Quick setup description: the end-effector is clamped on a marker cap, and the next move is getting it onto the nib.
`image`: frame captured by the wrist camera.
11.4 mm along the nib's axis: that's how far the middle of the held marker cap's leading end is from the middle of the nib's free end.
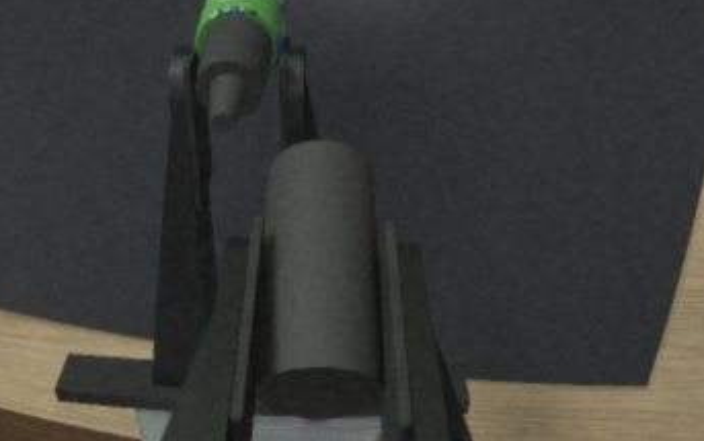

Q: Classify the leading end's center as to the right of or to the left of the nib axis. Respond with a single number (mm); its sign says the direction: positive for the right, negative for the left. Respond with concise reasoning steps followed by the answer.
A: Leading end at (321, 175), nib at (222, 124)
Gap along the axis ≈ 11.4 mm
Pushed straight on, it lands at (321, 132)
Its miss has a component of 99.4 px to the right
Scale that way ≈ 5.84 px/mm
Offset = 99.4 / 5.84 = 17.0 mm
So: 17.0
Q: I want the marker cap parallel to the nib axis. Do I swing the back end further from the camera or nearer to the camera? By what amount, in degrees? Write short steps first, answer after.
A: Leading end at (321, 175)
30 mm back along its center line: (320, 342)
If it were straight, that would be at (318, 323)
The difference has a component of 20.1 px further from the camera
At about 4.58 px/mm, that's 20.1 / 4.58 = 4.4 mm
Its back end leans asin(4.4 / 30) = 8° that way, so its leading end points nearer to the camera
So: Nearer, 8°
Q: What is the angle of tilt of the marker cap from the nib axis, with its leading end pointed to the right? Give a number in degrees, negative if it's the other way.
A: -1
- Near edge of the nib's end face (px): (223, 114)
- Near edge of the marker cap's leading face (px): (328, 139)
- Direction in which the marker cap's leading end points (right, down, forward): [0.01, -0.66, 0.75]
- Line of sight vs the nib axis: 37°
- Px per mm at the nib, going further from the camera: 4.7
